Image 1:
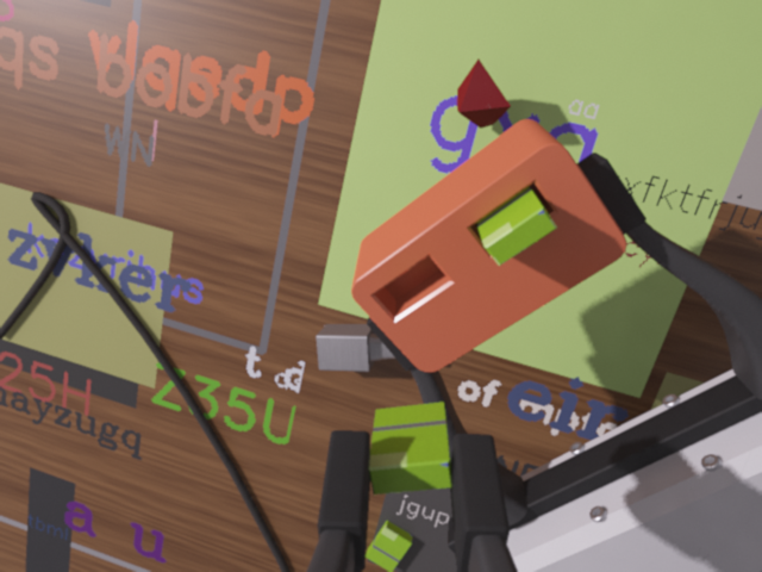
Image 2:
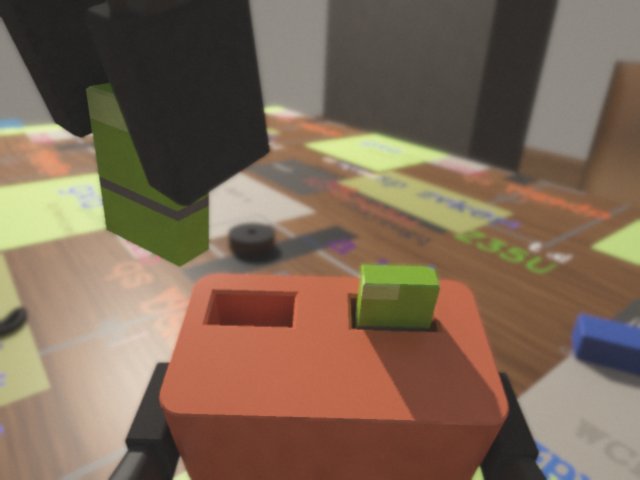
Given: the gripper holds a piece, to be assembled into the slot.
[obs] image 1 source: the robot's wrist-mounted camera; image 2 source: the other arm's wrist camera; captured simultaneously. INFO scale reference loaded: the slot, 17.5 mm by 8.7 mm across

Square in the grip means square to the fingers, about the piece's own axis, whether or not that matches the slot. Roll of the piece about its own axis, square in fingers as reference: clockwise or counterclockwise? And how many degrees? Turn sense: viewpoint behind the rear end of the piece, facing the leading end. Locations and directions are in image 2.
Counterclockwise, 10°
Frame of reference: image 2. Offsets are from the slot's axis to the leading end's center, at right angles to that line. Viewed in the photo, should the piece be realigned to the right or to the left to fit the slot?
Right
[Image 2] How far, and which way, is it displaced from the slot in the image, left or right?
13.6 mm left
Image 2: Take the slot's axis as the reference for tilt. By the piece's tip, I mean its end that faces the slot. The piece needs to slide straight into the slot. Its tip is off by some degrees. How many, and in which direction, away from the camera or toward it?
6 degrees, toward the camera.
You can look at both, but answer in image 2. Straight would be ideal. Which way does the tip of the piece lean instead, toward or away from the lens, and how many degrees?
Toward the lens, 6°
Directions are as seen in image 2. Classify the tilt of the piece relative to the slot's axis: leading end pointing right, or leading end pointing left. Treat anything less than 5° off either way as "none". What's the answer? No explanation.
Left
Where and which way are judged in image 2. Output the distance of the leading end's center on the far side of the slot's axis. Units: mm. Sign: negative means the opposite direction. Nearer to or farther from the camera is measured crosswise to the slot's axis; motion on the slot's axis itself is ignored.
-8.9
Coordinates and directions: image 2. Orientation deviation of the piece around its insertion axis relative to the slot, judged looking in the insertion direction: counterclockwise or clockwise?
clockwise
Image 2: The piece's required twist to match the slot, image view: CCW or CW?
CCW
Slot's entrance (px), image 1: (411, 289)
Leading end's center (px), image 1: (411, 416)
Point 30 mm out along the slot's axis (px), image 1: (412, 358)
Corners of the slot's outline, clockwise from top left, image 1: (373, 295), (429, 256), (450, 282), (395, 319)
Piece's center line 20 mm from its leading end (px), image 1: (410, 474)
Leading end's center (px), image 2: (157, 241)
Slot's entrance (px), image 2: (252, 308)
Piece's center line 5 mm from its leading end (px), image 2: (155, 212)
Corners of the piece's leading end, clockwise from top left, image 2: (106, 232), (138, 217), (209, 251), (180, 269)
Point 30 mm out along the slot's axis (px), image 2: (238, 188)
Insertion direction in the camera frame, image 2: [-0.02, 0.76, 0.65]
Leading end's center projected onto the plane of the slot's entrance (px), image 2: (189, 358)
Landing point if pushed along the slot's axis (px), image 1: (411, 343)
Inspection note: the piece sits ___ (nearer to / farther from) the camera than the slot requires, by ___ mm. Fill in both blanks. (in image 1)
Farther from, 16.3 mm
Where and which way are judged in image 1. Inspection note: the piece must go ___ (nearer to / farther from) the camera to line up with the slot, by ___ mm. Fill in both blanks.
Nearer to, 16.3 mm
